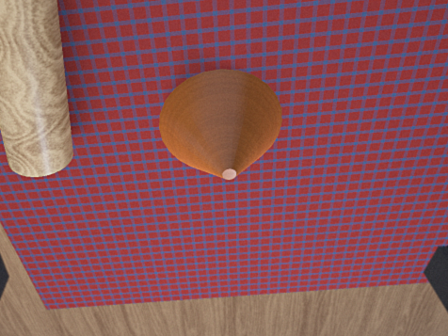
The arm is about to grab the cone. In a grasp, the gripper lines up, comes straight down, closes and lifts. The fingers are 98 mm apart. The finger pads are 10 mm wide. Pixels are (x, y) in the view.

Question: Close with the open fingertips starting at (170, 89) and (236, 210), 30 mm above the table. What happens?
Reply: It slips out of the fingers as they lift.
